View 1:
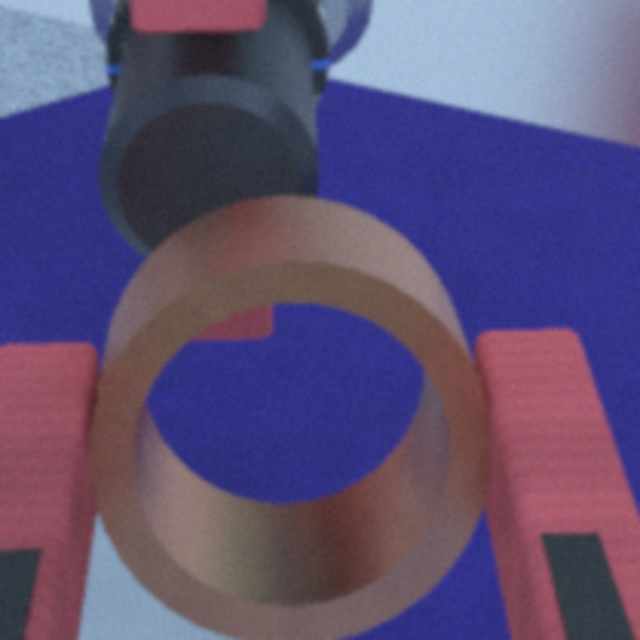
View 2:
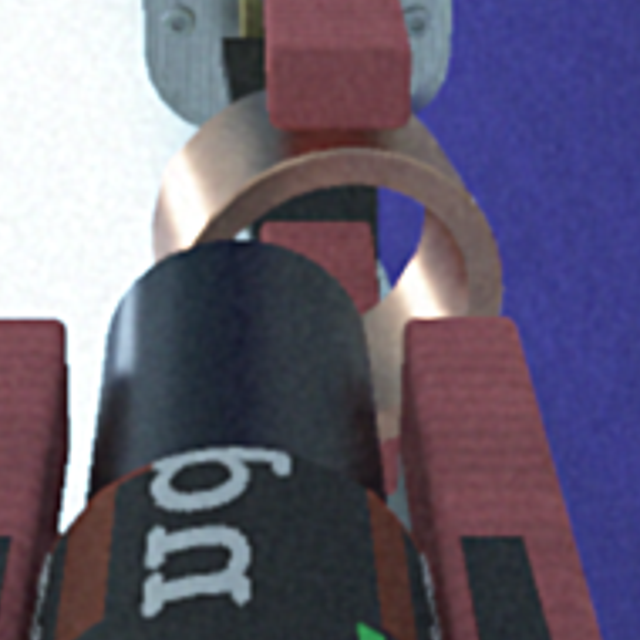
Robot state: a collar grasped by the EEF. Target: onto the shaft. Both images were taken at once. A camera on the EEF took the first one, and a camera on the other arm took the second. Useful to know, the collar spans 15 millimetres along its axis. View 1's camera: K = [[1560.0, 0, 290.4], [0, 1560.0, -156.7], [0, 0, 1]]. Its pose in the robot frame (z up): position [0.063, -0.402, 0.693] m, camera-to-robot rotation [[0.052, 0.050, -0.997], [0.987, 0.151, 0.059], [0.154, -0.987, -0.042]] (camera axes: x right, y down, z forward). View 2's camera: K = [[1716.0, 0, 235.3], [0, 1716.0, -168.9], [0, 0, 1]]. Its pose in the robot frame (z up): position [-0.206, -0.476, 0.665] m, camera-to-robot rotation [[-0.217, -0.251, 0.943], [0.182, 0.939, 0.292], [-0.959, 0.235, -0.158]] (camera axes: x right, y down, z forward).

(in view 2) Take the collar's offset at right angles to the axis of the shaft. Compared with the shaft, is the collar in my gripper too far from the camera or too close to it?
It's too far from the camera.
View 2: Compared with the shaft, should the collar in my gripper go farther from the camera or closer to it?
It should go closer to the camera.
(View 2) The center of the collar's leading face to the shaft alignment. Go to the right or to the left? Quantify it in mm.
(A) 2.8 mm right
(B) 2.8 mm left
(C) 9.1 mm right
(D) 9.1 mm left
D
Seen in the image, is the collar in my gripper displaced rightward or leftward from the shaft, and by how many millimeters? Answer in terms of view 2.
Rightward, 9.1 mm
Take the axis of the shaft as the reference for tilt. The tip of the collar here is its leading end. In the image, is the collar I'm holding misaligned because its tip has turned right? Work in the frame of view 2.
Yes
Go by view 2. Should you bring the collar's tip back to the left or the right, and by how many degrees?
The left, 10°
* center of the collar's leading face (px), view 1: [284, 369]
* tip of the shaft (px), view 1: [208, 186]
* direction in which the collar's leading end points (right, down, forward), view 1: [-0.04, -0.10, 0.99]
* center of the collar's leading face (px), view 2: [339, 306]
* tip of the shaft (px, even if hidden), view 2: [235, 341]
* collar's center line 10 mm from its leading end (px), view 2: [316, 252]
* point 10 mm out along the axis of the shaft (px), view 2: [235, 275]
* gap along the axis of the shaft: 15.8 mm
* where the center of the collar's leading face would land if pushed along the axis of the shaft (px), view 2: [350, 413]
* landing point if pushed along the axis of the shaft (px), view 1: [282, 273]
